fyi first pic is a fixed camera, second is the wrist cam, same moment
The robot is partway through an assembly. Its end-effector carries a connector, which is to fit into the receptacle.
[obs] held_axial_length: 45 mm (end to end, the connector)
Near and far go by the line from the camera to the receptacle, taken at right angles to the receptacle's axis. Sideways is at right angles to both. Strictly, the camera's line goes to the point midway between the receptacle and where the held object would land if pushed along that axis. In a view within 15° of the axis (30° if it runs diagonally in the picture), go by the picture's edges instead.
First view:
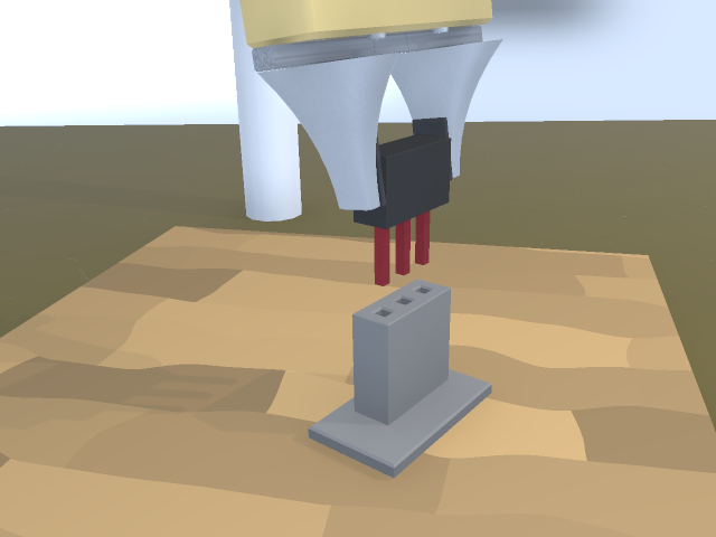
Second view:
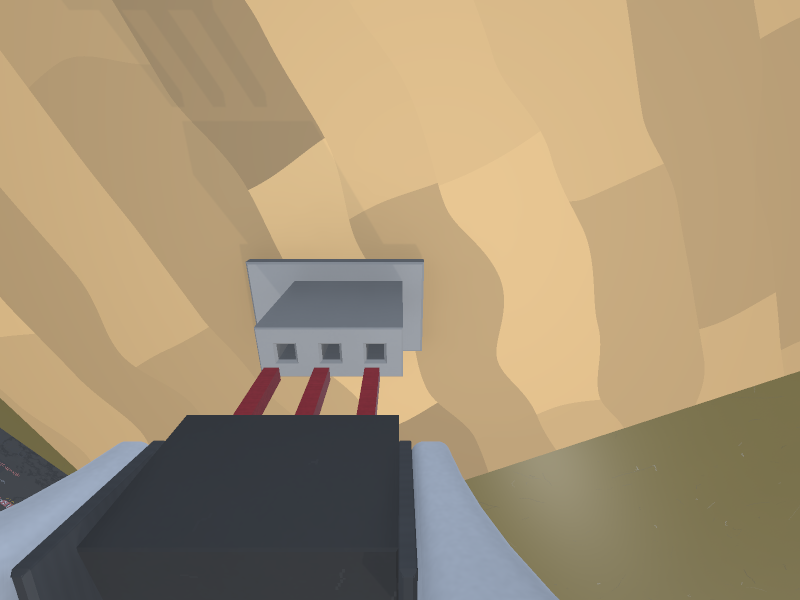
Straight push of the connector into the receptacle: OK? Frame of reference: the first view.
Yes. It's lined up and straight, so slide it straight in.
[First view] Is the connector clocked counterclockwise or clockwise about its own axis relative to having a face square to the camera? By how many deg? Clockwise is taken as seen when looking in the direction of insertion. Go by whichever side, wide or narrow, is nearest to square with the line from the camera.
clockwise, 35 deg
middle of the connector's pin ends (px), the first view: (402, 272)
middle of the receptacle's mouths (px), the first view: (403, 300)
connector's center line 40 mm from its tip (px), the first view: (403, 159)
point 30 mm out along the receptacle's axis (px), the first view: (403, 218)
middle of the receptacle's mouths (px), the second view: (330, 353)
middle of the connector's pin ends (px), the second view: (322, 373)
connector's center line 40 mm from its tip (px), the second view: (260, 544)
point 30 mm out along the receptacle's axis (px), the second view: (300, 435)
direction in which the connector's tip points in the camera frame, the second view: [0.00, -0.38, 0.93]
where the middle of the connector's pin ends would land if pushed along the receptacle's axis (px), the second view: (330, 352)
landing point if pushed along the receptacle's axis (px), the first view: (402, 299)
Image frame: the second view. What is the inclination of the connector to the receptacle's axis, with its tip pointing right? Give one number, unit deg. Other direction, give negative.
0
